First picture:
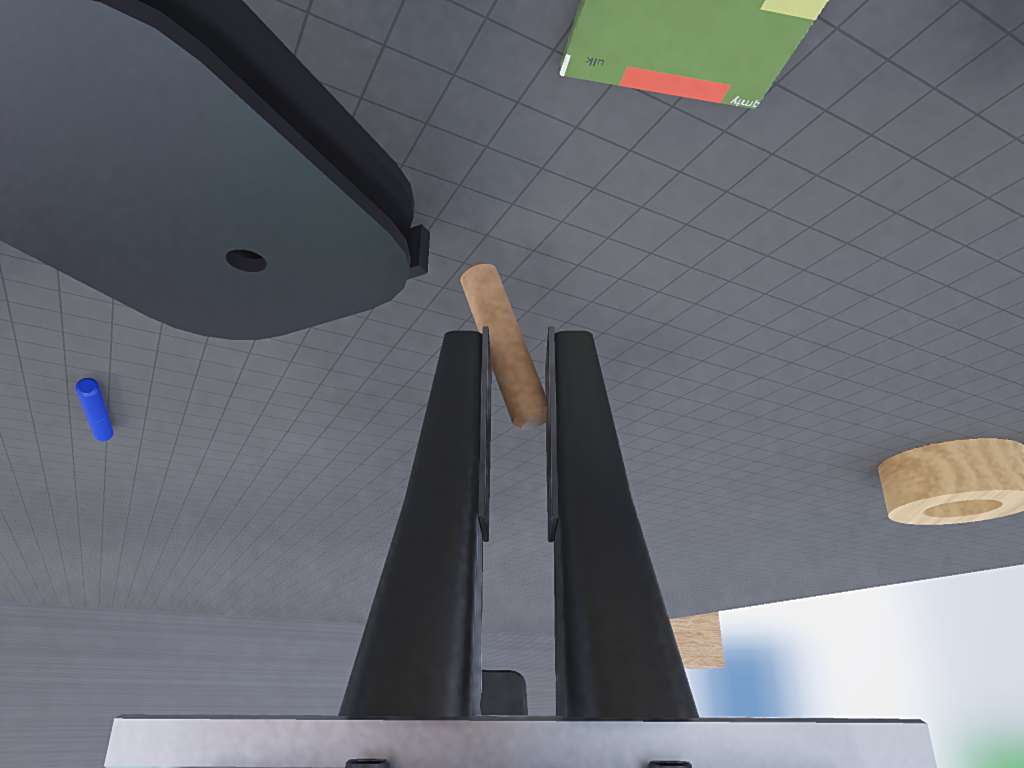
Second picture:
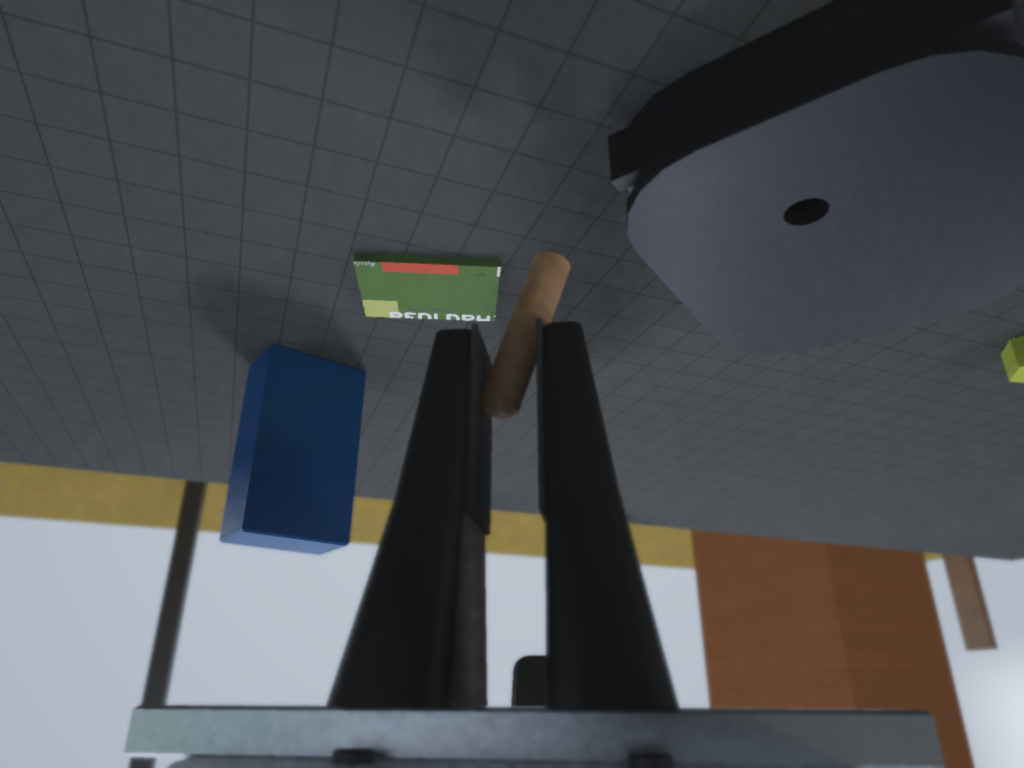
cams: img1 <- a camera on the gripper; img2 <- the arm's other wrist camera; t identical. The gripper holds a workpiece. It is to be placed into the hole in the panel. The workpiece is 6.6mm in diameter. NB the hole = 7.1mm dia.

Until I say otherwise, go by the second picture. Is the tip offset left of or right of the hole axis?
left
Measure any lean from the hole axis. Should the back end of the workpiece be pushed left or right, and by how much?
Right, 19°
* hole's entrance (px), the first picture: (246, 261)
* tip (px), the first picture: (476, 270)
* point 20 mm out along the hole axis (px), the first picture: (227, 360)
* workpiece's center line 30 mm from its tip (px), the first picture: (534, 422)
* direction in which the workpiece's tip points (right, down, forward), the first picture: [-0.32, -0.86, 0.39]
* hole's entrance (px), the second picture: (806, 212)
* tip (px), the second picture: (554, 257)
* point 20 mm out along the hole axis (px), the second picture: (829, 318)
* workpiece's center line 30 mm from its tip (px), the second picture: (496, 412)
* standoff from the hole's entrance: 3.5 mm
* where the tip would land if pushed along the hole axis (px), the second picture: (553, 240)
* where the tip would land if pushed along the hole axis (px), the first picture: (477, 253)
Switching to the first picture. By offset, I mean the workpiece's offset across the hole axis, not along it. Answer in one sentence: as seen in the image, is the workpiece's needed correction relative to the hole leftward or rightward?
Its needed correction is leftward.
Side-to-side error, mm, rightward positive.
39.6 mm
